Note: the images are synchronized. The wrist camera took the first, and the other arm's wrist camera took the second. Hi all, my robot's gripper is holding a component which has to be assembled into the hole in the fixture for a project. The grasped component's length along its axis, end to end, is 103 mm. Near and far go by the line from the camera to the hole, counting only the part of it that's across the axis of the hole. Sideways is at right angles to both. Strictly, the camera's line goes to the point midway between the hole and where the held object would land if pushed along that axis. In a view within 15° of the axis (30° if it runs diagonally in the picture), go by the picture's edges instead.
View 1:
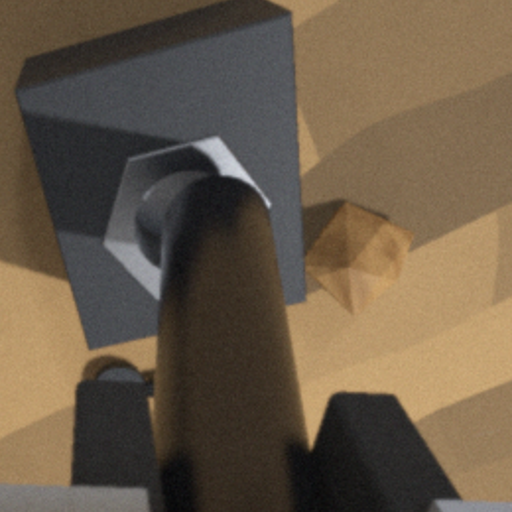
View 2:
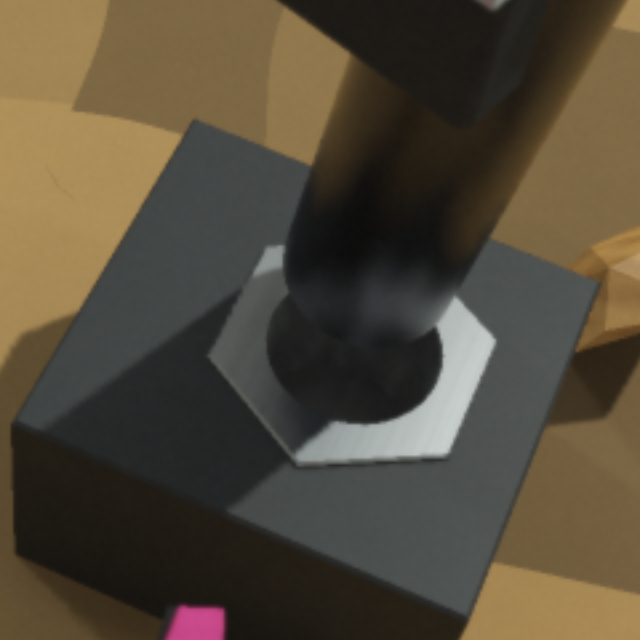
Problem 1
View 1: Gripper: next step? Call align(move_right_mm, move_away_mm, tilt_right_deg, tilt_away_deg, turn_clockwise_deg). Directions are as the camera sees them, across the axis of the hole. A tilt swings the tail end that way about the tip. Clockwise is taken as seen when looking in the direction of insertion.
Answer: align(-6.0, 0.6, 9, -4, 0)
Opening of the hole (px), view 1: [185, 225]
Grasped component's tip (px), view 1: [215, 227]
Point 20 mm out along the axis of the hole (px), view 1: [197, 258]
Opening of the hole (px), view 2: [354, 346]
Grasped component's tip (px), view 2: [369, 266]
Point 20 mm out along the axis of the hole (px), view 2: [378, 263]
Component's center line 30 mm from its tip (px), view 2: [419, 159]
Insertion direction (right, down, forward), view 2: [-0.10, 0.53, 0.84]
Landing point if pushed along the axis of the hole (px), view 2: [357, 310]
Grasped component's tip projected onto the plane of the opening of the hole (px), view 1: [208, 211]
